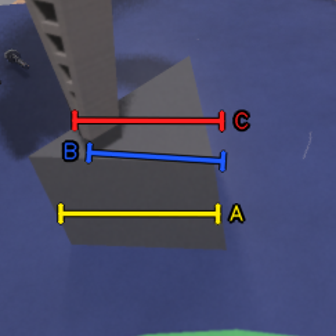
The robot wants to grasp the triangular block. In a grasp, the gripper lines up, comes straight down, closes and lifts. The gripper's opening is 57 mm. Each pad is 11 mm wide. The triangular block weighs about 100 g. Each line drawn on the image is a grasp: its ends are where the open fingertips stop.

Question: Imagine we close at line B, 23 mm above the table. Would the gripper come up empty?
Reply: No
